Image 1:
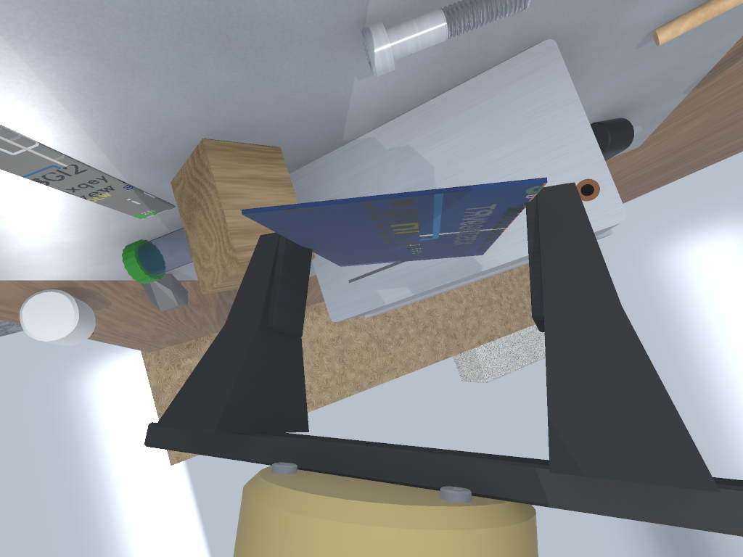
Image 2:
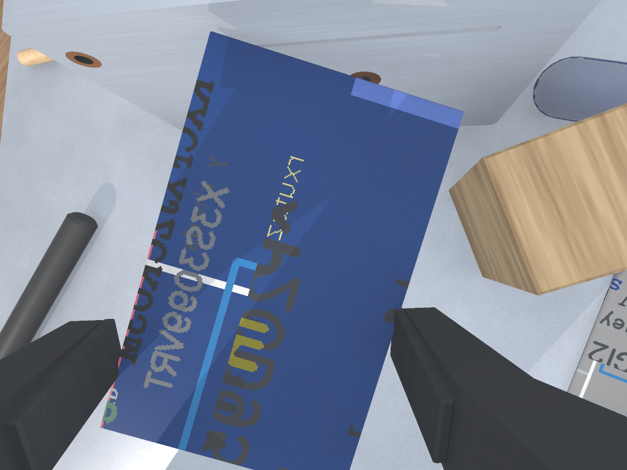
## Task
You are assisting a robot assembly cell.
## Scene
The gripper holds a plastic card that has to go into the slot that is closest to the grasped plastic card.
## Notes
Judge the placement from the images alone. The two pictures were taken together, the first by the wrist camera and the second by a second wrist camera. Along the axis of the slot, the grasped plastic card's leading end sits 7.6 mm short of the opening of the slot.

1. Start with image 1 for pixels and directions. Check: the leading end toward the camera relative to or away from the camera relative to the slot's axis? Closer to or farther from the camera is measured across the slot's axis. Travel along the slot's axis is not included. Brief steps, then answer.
Image 1: leading end at (410, 260), slot at (406, 259)
Image 2: leading end at (338, 72), slot at (357, 38)
Let g be the gap along the axis, d the offset away from image 1's camera, and s the offset downward in image 1
s ≈ 0.0 mm
In image 1 it looks -1.3 mm out along the axis: 0.29 g + 0.96 d = -1.3
In image 2 it looks 5.9 mm out along the axis: 0.86 g + 0.17 d - 0.48 s = 5.9
Solving: g = 7.6 mm, d = -3.6 mm
So: toward
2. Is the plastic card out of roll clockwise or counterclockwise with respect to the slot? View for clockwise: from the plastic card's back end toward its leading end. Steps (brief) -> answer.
Across its leading end, its midline runs from (344, 265) to (478, 254)
Matched to the slot, that would run from (347, 281) to (475, 237)
So it's rolled about 15° clockwise
So: clockwise
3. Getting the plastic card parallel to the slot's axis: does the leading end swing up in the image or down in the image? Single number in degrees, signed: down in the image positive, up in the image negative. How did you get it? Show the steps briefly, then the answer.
Leading end at (410, 260)
50 mm back along its center line: (400, 235)
If it were straight, that would be at (358, 254)
The difference has a component of 23.3 px up in the image
At about 3.78 px/mm, that's 23.3 / 3.78 = 6.2 mm
Its back end leans asin(6.2 / 50) = 7° that way, so its leading end points down in the image
So: -7
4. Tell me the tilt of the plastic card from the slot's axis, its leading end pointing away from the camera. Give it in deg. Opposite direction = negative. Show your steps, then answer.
Leading end at (410, 260)
50 mm back along its center line: (400, 235)
If it were straight, that would be at (358, 254)
The difference has a component of 37.8 px toward the camera
At about 3.53 px/mm, that's 37.8 / 3.53 = 10.7 mm
Its back end leans asin(10.7 / 50) = 12° that way, so its leading end points away from the camera
So: 12
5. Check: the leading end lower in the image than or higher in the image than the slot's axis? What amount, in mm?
0.0 mm
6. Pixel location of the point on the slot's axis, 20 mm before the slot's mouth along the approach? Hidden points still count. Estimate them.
(390, 257)
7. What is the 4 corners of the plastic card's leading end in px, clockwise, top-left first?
(344, 264), (478, 253), (478, 255), (344, 266)
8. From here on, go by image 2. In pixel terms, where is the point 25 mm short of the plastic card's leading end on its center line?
(303, 189)
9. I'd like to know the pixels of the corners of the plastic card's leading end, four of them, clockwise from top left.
(217, 32), (457, 109), (456, 110), (218, 34)
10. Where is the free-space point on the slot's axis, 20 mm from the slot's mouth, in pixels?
(352, 134)
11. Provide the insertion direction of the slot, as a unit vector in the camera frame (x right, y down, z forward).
[0.05, -1.00, 0.02]
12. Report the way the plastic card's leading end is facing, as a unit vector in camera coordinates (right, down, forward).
[0.29, -0.96, -0.05]
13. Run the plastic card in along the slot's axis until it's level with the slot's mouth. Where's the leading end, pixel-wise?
(340, 35)
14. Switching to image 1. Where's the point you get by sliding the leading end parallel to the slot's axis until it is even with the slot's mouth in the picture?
(415, 260)
